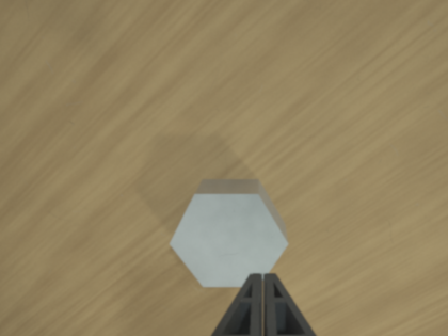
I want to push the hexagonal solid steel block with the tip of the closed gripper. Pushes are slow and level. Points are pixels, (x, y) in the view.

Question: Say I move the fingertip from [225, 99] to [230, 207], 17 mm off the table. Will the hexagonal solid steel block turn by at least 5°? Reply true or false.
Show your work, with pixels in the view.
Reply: In the view, it goes mostly down.
The center of mass is at [230, 233].
The push's line passes through the center of mass.
Pushing down, through the center of mass, slides it with almost no turn.
Answer: false
